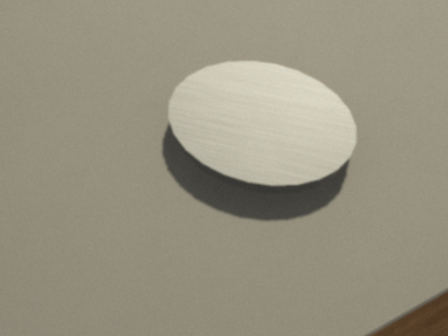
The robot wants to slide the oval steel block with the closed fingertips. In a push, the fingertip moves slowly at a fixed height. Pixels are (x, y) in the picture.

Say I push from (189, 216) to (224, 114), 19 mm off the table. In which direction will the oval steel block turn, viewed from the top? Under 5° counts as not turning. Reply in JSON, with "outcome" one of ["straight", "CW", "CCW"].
{"outcome": "CW"}

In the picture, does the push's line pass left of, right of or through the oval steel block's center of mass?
Left of it

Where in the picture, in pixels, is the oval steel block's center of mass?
(261, 127)

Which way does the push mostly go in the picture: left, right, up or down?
up
